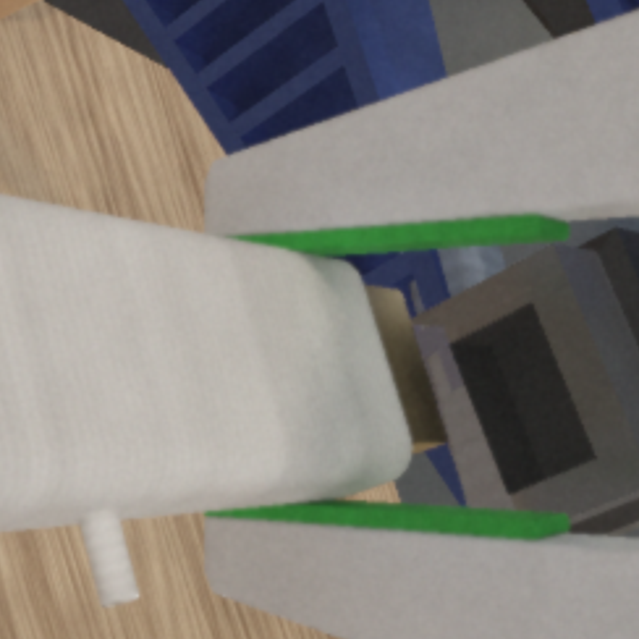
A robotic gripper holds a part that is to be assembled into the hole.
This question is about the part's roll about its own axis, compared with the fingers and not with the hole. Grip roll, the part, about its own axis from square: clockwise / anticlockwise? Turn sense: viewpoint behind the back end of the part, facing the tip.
Anticlockwise
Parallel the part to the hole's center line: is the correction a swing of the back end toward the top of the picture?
No
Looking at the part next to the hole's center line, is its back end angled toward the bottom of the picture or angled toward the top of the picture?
Up
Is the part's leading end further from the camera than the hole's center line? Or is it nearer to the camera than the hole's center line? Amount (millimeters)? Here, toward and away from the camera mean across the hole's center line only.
4.0 mm further
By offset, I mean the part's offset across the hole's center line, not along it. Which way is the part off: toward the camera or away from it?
Away from the camera, 4.0 mm.
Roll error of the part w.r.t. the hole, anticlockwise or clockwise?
Clockwise
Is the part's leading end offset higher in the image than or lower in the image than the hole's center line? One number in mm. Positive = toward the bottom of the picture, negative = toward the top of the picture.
-1.6
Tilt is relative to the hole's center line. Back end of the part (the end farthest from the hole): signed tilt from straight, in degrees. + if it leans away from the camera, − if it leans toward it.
-3°
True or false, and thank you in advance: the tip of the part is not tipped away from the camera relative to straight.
False
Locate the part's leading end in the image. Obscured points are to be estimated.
(389, 380)
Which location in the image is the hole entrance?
(520, 399)
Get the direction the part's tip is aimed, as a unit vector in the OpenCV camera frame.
[0.55, 0.02, 0.83]
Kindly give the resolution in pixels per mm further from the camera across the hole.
12.7
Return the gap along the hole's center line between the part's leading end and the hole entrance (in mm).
11.6
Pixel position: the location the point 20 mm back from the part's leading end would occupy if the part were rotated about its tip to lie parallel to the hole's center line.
(203, 383)
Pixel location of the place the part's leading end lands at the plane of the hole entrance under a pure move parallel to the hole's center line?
(469, 379)
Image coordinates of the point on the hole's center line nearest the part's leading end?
(443, 402)
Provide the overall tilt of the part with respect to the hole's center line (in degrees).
3
